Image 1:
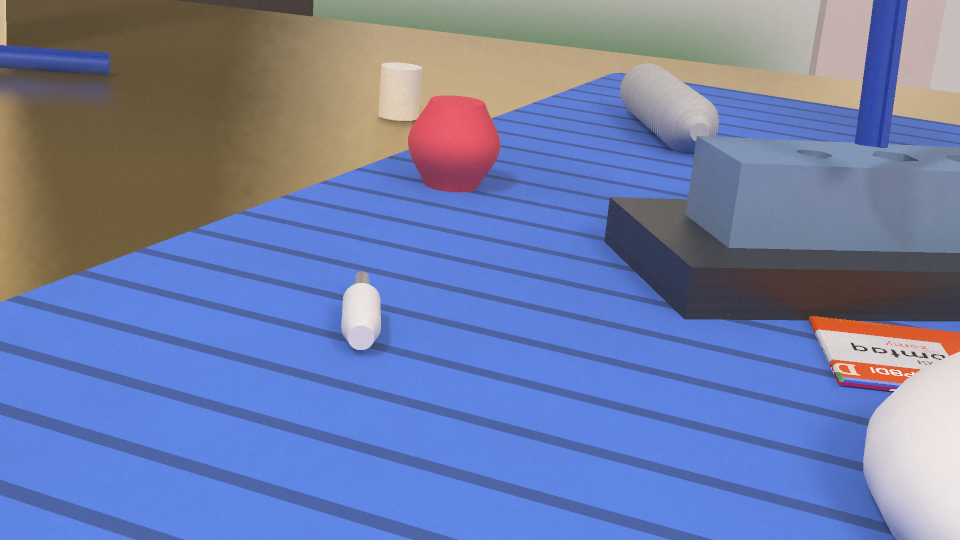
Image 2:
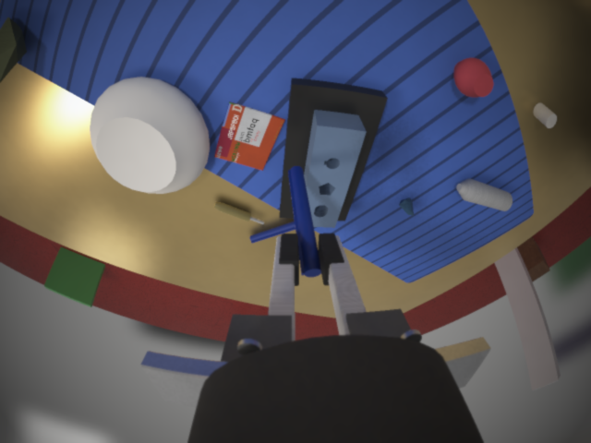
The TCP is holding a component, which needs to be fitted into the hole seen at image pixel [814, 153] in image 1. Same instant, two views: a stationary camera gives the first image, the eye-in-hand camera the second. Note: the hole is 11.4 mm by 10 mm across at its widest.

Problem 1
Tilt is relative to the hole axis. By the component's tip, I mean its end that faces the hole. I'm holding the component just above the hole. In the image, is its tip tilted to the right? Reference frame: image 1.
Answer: Yes

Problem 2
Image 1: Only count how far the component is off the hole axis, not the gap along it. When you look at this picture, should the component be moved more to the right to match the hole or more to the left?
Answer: left

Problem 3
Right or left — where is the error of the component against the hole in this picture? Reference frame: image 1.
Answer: Right

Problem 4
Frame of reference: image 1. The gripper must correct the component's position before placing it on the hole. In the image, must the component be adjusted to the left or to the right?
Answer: To the left

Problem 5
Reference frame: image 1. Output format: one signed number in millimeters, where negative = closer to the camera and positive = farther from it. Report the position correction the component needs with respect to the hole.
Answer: 22

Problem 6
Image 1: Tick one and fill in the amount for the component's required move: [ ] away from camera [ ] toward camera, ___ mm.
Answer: Away from camera, 22 mm

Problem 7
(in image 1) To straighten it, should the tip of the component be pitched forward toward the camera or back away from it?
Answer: The tip should be pitched back away from the camera.
